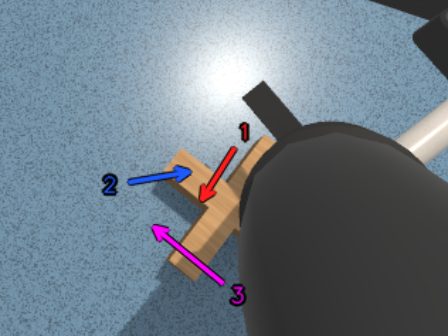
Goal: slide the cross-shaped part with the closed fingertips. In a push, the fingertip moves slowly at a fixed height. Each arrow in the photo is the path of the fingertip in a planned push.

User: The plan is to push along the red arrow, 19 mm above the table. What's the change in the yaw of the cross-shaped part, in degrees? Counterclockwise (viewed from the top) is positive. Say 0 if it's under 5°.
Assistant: 22
